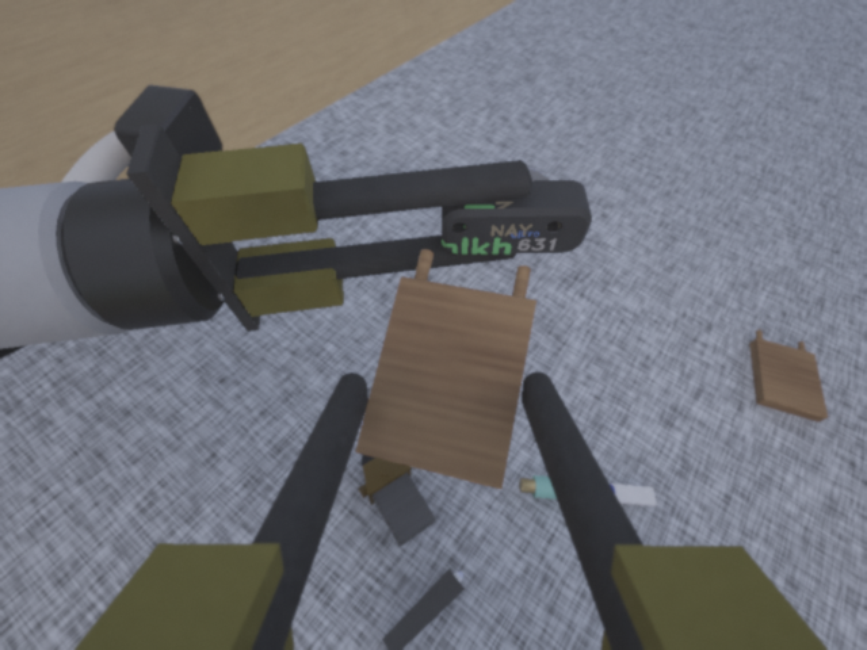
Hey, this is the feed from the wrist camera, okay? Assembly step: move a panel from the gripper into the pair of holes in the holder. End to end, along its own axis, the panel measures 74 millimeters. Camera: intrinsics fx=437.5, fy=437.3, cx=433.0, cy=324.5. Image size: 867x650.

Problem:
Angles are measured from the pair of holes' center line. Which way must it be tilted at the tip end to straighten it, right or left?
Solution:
left
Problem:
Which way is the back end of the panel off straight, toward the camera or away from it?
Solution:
Away from the camera, by 15°.
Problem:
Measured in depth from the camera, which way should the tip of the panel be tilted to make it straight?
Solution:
Away from the camera
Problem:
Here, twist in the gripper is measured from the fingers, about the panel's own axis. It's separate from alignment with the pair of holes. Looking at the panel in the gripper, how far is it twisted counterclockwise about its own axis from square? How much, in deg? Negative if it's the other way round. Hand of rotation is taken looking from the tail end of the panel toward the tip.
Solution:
6
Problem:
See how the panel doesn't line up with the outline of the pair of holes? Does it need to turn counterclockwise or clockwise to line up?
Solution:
clockwise
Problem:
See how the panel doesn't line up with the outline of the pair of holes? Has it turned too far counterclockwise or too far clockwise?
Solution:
counterclockwise
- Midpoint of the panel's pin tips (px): [475, 259]
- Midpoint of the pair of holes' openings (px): [506, 228]
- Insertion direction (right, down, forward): [0.01, -0.86, 0.51]
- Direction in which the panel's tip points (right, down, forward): [0.22, -0.95, 0.22]
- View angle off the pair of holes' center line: 47 degrees
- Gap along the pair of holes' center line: 14.9 mm
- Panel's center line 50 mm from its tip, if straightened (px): [482, 388]
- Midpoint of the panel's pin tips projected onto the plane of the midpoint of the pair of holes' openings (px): [473, 228]
